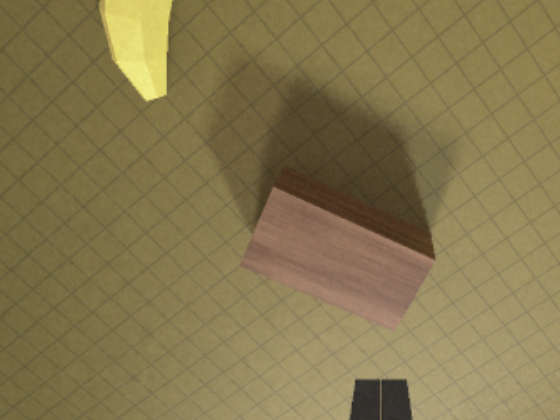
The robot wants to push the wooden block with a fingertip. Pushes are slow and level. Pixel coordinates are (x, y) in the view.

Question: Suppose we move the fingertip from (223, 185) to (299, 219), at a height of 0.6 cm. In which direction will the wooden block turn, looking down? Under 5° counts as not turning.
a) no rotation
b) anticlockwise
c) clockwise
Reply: a
